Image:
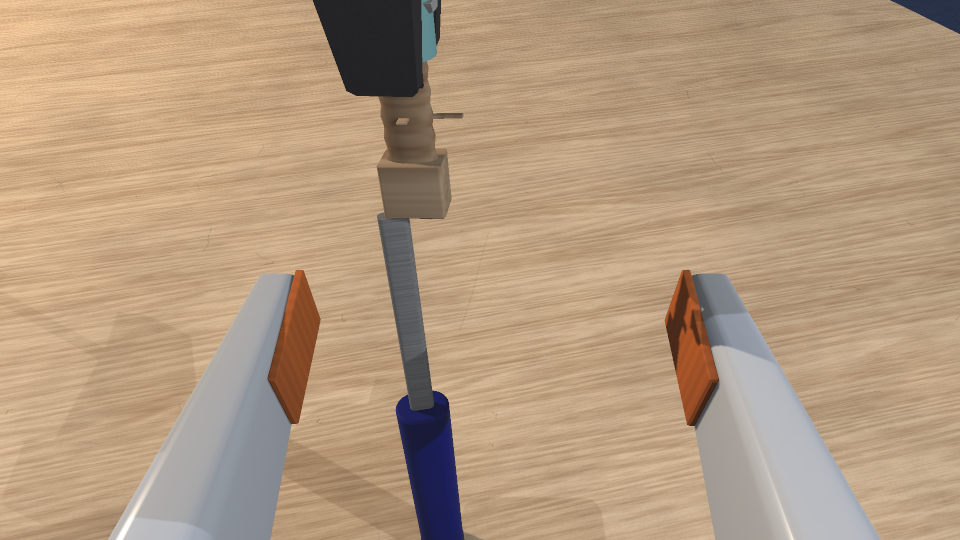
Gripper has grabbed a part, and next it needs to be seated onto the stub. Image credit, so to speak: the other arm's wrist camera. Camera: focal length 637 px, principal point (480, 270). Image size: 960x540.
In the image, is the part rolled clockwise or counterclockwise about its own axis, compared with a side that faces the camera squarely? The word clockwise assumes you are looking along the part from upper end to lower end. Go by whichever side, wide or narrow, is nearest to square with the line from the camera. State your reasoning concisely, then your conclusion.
Across its lower end, its midline runs from (389, 208) to (449, 209)
Square to the camera, that would run from (388, 212) to (449, 205)
So it's rolled about 15° clockwise
So: Clockwise
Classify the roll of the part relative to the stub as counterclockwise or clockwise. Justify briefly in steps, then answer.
Across its lower end, its midline runs from (389, 208) to (449, 209)
Matched to the stub, that would run from (388, 212) to (449, 205)
So it's rolled about 15° clockwise
So: Clockwise
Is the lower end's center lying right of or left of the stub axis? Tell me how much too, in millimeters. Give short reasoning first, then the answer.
Lower end at (419, 209), stub at (392, 215)
Gap along the axis ≈ 0.7 mm
Pushed straight on, it lands at (419, 212)
Its miss has a component of 26.6 px right
Scale that way ≈ 5.76 px/mm
Offset = 26.6 / 5.76 = 4.6 mm
So: 4.6 mm right
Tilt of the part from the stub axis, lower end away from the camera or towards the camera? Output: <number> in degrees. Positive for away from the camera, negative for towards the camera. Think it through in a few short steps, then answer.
If it were straight, the part would be seen about 54° from end-on
It's seen about 61° from end-on
Its upper end leans 61 - 54 = 7° away from the camera, so its lower end points towards the camera
So: -7
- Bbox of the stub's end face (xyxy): [377, 210, 408, 219]
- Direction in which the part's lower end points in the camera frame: [0.06, 0.82, 0.57]
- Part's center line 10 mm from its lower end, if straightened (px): (413, 159)
